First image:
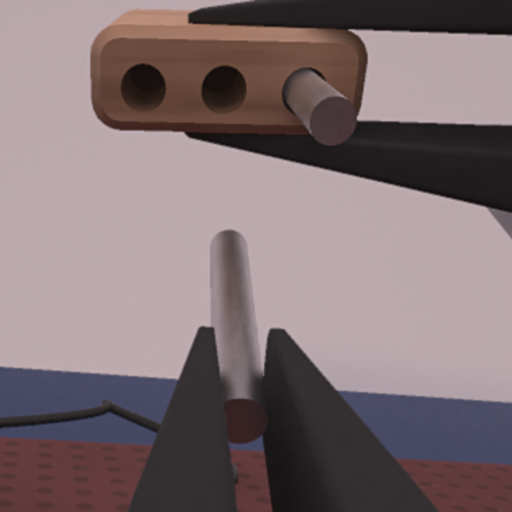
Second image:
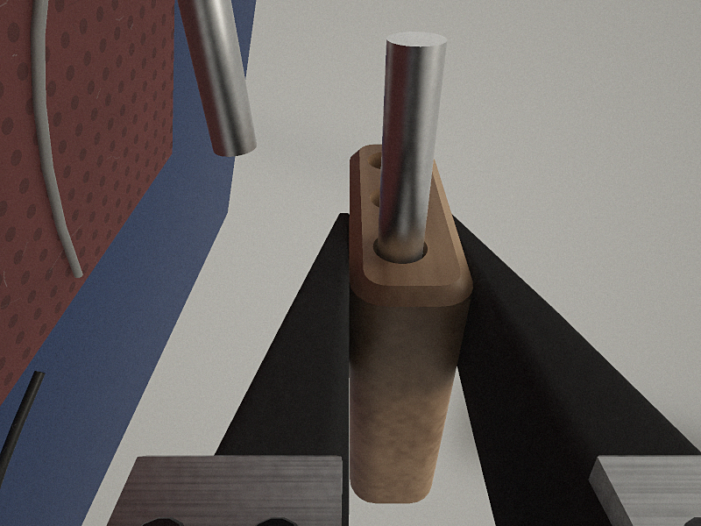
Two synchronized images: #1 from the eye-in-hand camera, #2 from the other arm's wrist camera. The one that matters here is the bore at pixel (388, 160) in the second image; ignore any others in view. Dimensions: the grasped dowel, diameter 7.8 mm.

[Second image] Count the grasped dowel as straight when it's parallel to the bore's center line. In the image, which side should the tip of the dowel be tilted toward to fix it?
Left
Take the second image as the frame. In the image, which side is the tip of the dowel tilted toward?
Right
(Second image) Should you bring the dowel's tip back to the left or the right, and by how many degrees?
The left, 3°
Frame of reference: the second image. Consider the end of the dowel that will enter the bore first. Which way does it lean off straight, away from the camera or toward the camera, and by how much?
Toward the camera, 2°
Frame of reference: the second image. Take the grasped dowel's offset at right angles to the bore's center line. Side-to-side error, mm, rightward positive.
-30.5 mm
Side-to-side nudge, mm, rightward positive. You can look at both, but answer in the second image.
30.5 mm
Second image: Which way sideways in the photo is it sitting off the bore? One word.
left
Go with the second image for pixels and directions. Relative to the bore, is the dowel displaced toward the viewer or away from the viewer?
Toward the viewer
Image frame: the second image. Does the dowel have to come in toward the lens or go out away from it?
out
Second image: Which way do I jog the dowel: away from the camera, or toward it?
away
